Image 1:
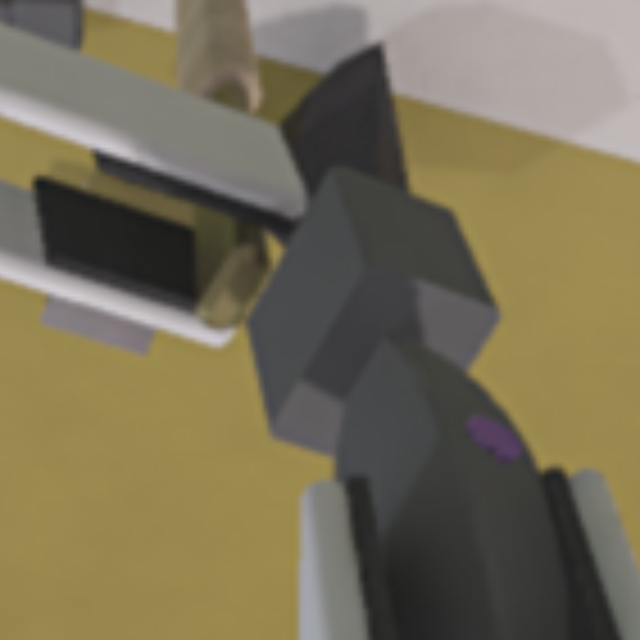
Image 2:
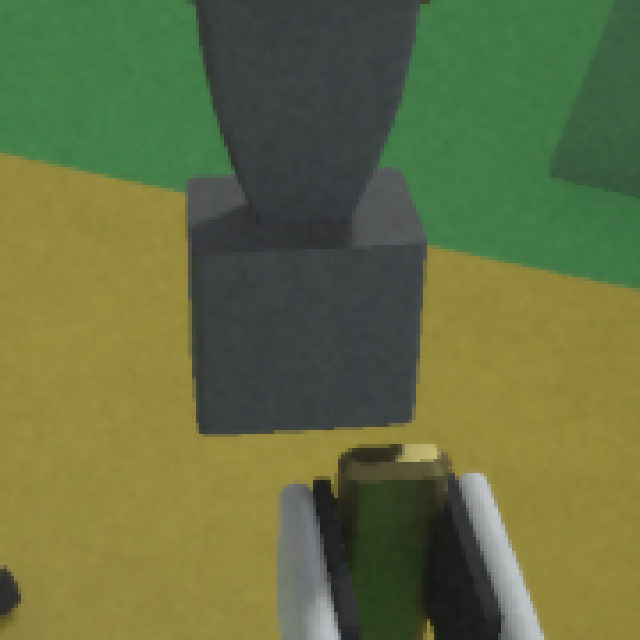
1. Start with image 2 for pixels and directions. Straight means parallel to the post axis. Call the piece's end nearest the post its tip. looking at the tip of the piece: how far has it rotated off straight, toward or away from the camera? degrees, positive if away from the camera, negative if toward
-4°
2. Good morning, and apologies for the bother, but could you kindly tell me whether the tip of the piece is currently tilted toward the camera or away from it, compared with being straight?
Toward
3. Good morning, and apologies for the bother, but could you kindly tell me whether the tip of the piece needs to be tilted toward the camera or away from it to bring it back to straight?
Away
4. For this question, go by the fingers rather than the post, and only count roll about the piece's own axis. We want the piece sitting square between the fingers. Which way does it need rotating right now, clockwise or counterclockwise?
It needs rotating counterclockwise, by 26°.
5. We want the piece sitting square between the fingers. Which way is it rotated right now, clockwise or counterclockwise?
Right now it's rotated clockwise, by 26°.
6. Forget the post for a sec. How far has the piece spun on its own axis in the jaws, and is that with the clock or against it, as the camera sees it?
26 degrees with the clock
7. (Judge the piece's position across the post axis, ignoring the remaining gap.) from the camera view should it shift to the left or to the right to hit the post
to the right
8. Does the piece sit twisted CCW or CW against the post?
It sits twisted 2° CCW.
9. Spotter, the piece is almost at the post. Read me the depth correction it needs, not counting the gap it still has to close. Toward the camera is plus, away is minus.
+7.6 mm
